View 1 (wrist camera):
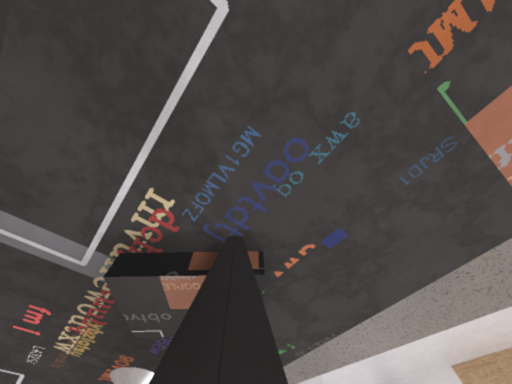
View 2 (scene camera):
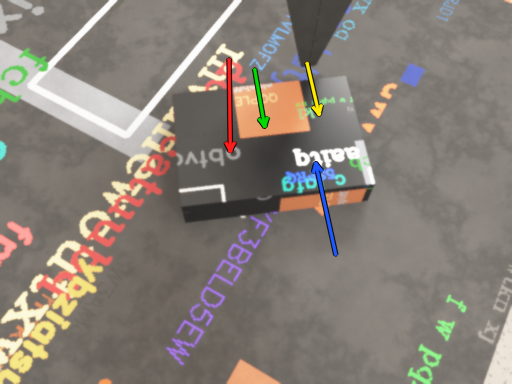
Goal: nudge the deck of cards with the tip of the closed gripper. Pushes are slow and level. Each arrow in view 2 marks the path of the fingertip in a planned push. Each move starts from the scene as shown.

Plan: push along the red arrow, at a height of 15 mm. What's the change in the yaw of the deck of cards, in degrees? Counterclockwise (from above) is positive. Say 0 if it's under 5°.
28

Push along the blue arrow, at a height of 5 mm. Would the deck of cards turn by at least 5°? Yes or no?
Yes
